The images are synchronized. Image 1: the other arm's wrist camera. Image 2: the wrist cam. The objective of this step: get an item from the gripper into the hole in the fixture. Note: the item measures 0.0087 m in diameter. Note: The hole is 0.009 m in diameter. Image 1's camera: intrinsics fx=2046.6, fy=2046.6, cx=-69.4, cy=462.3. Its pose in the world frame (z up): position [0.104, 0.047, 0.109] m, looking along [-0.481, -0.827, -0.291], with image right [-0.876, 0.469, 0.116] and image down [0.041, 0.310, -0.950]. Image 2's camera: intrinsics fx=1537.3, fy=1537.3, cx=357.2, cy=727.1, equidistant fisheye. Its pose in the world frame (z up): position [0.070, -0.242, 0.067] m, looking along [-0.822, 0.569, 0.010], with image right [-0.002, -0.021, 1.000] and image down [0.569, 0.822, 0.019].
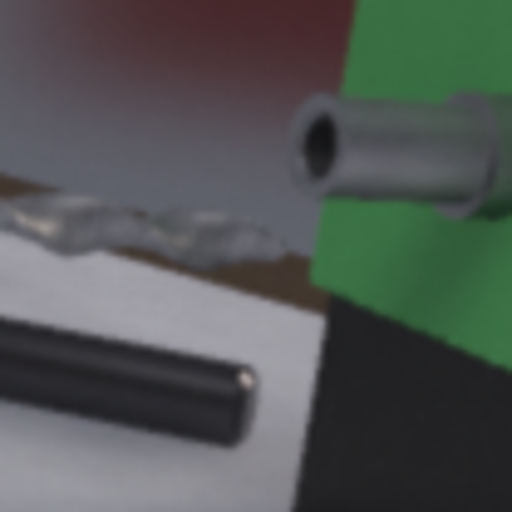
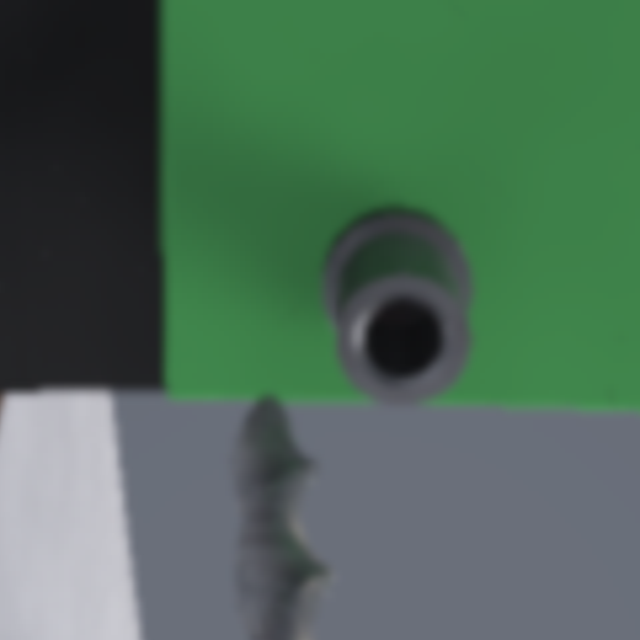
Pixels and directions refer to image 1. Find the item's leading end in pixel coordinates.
(265, 247)
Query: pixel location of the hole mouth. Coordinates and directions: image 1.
(316, 146)
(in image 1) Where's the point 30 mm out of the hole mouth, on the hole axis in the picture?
(132, 135)
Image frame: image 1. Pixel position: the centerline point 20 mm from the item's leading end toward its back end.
(149, 234)
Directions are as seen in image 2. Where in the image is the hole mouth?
(403, 341)
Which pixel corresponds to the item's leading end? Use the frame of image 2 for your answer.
(273, 432)
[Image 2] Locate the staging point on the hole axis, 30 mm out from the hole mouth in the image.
(412, 426)
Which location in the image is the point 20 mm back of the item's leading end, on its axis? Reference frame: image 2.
(279, 517)
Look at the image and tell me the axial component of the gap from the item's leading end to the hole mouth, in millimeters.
10
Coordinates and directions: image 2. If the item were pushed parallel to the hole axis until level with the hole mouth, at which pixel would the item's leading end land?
(278, 402)
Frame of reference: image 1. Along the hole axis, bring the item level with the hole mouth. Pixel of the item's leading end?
(327, 249)
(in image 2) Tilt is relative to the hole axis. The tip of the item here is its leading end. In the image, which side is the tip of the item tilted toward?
Left
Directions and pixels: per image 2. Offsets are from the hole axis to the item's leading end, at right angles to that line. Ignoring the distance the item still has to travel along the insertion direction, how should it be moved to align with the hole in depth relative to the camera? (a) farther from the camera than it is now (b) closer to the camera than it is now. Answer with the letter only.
b
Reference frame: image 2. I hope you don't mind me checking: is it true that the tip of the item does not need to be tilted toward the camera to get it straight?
Yes
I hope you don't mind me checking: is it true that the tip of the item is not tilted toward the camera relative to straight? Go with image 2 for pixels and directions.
No
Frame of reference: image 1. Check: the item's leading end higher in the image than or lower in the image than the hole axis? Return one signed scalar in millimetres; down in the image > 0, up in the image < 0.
15
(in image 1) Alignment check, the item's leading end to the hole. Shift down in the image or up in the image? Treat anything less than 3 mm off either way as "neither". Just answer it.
Up
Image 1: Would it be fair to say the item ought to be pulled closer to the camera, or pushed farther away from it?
pushed
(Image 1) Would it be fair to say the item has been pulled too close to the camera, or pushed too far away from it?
pulled
